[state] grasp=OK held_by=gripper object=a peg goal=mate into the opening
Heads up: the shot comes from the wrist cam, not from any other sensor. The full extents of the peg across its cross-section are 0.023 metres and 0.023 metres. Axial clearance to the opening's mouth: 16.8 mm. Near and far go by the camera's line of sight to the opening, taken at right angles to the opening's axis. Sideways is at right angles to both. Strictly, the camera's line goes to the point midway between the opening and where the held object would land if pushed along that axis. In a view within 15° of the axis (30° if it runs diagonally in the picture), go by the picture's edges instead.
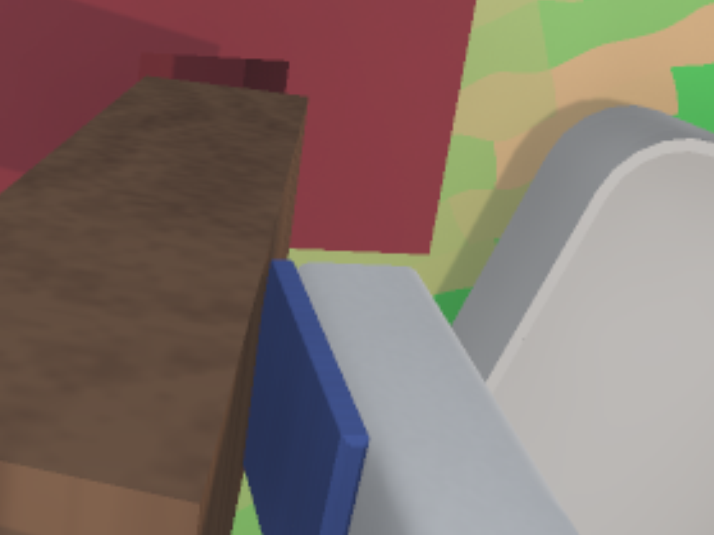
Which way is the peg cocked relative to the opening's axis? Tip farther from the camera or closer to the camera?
Farther

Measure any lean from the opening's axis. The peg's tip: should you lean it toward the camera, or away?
toward

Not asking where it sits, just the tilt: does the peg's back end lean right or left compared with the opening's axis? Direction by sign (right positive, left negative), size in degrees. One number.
-12

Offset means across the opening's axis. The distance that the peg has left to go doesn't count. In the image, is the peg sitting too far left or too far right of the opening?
Left

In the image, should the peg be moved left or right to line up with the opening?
Right

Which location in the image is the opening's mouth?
(207, 128)

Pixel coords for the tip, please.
(217, 164)

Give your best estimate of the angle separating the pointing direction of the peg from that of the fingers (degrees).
21°

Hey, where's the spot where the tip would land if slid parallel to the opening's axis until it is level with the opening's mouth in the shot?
(198, 126)
